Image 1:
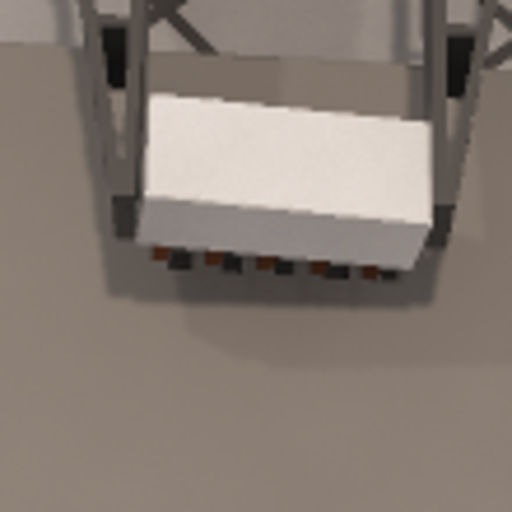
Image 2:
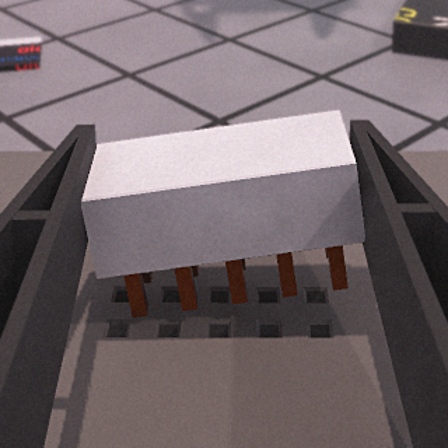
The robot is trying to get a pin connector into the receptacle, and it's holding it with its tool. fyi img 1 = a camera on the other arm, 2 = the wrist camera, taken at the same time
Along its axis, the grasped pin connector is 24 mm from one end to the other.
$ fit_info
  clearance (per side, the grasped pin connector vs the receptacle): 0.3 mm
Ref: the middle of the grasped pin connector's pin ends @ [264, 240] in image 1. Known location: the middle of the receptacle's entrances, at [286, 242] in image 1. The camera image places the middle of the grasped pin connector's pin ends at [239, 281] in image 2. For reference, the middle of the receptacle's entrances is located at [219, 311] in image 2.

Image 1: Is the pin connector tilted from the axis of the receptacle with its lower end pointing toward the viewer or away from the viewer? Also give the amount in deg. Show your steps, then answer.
Lower end at [264, 240]
20 mm back along its center line: [286, 171]
If it were straight, that would be at [267, 170]
The difference has a component of 0.3 px toward the viewer
At about 5.95 px/mm, that's 0.3 / 5.95 = 0.1 mm
Its top leans asin(0.1 / 20) = 0° that way
Answer: 0°

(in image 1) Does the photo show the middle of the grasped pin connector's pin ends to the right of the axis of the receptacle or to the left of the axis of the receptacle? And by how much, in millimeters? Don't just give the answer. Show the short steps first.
Lower end at [264, 240], receptacle at [286, 242]
Gap along the axis ≈ 3.9 mm
Pushed straight in, it lands at [264, 253]
Its miss has a component of 21.3 px to the left
Scale that way ≈ 6.48 px/mm
Offset = 21.3 / 6.48 = 3.3 mm
Answer: Left, 3.3 mm

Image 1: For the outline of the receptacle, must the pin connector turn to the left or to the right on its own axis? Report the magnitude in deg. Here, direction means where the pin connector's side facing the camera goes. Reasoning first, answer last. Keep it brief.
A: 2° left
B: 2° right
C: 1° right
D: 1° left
Across its lower end, its midline runs from [152, 229] to [375, 251]
Matched to the receptacle, that would run from [153, 226] to [375, 254]
So it's rolled about 2° to the right
Answer: A

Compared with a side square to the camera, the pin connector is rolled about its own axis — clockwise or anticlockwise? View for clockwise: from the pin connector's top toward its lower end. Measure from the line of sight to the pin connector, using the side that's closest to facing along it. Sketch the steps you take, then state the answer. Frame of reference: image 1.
Across its lower end, its midline runs from [152, 229] to [375, 251]
Square to the camera, that would run from [157, 206] to [372, 274]
So it's rolled about 14° anticlockwise
Answer: Anticlockwise

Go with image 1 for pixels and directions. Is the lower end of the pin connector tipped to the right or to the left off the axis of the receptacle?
Left

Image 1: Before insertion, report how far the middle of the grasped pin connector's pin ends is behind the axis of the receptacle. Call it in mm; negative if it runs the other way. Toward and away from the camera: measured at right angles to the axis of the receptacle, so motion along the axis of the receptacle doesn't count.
-2.1
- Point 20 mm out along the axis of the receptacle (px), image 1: [290, 172]
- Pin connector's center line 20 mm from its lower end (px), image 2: [220, 173]
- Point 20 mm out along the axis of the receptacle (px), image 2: [217, 201]
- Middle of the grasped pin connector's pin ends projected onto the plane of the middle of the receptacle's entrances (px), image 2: [239, 302]
